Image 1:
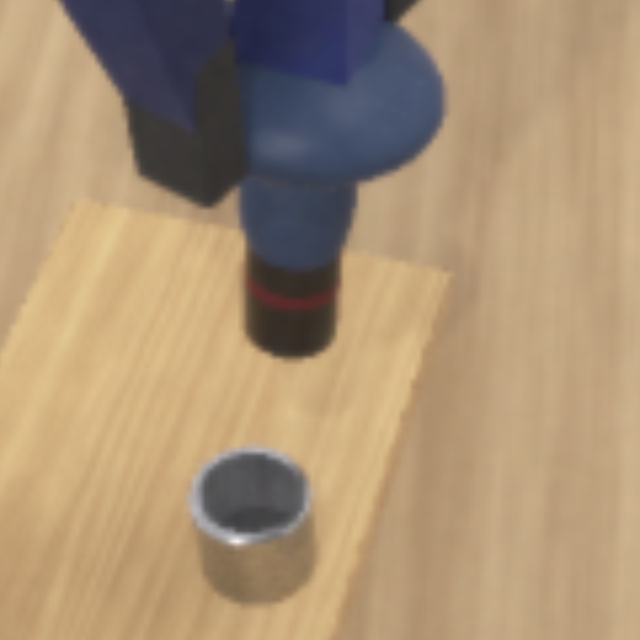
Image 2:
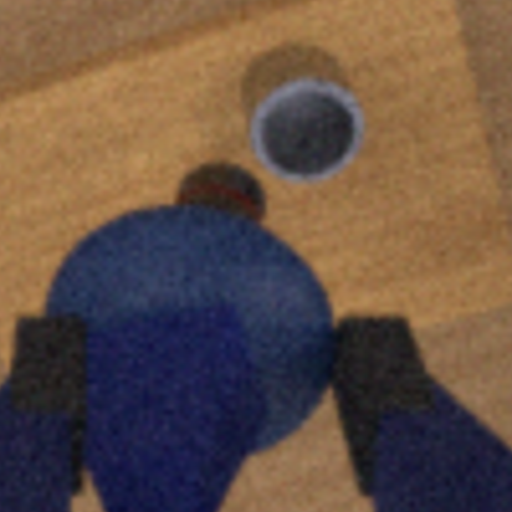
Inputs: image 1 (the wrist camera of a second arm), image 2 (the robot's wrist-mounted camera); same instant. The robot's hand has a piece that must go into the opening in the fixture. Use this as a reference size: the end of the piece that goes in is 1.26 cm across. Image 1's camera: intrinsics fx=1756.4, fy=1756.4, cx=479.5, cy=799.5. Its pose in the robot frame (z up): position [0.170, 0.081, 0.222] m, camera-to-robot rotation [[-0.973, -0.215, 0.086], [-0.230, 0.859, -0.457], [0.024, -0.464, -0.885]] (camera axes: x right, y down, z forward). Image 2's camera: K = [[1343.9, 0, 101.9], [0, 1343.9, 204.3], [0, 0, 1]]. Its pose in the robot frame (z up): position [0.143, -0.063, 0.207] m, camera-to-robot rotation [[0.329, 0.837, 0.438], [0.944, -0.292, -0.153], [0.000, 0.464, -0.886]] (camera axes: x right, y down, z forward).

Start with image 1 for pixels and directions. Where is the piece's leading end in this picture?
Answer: [289, 330]

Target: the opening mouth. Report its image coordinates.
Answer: [249, 492]

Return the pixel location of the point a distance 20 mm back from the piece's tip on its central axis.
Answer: [296, 201]

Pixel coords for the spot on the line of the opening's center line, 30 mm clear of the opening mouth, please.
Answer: [227, 343]

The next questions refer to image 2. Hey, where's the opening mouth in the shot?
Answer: [307, 133]

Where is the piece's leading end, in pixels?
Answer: [221, 200]

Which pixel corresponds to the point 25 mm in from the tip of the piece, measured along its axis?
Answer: [199, 291]

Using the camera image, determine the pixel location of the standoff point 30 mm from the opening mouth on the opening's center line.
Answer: [339, 229]

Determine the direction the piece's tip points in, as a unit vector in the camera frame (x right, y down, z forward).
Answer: [0.19, -0.45, 0.87]

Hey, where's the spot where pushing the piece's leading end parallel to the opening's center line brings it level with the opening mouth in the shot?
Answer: [211, 143]

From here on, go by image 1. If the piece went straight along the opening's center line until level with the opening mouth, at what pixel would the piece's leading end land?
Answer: [298, 420]

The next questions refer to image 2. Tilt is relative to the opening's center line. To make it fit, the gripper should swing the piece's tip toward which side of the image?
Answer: Left

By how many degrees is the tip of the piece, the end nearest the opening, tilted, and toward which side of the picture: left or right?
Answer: 10.3° to the right

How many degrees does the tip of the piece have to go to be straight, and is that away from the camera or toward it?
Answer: 3.3°, toward the camera

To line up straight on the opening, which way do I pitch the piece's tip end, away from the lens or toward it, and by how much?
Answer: Toward the lens, 3.3°

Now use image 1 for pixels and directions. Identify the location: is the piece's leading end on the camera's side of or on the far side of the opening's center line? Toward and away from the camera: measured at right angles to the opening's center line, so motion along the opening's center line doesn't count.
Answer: far side

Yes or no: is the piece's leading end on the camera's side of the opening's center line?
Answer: no
